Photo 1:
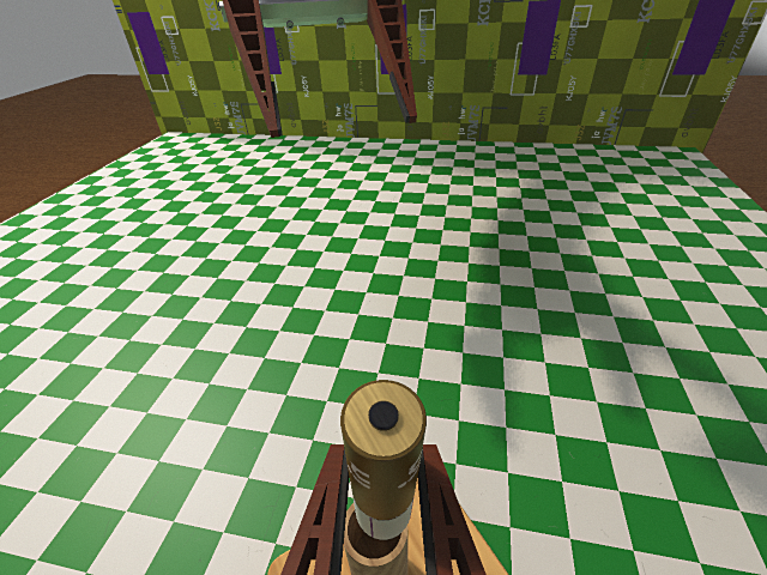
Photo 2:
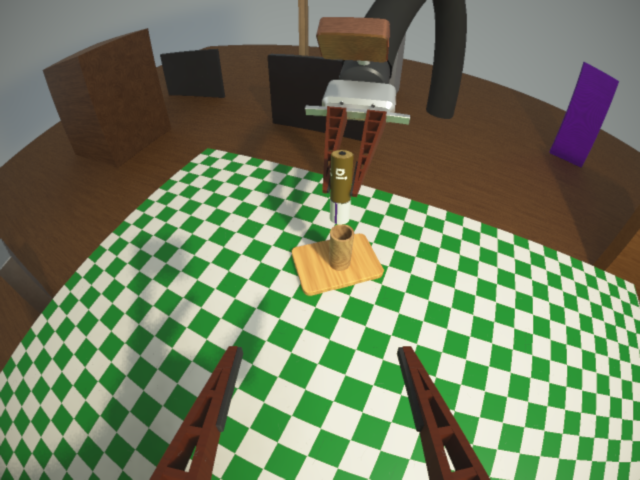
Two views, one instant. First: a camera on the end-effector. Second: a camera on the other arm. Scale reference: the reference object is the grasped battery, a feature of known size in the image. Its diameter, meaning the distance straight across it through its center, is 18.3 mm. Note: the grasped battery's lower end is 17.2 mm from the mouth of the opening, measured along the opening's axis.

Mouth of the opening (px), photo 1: [374, 527]
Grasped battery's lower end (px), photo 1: [383, 507]
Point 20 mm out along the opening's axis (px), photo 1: [371, 502]
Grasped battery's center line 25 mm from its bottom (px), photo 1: [383, 481]
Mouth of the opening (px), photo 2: [342, 232]
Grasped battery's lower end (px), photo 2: [339, 218]
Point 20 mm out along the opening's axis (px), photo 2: [343, 217]
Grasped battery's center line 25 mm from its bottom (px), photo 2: [340, 195]
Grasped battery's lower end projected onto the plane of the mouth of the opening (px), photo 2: [338, 231]
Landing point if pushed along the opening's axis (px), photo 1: [385, 529]
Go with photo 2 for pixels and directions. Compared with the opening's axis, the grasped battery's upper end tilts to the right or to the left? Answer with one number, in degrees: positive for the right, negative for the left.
-1
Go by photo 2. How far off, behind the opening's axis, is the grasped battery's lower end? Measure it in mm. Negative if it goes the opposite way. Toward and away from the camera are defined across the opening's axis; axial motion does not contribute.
1
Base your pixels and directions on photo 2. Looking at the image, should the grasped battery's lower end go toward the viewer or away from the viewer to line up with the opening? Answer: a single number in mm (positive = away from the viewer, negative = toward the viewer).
-1
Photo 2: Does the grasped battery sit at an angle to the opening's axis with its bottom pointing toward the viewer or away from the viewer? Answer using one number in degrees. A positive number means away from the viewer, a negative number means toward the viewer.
-8
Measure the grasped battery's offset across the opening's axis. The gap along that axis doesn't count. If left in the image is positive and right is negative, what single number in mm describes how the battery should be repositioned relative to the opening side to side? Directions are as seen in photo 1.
+4 mm
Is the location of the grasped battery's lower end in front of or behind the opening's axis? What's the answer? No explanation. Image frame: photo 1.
In front
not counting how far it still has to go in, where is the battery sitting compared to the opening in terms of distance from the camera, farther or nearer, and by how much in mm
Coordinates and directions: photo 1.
nearer, 1 mm
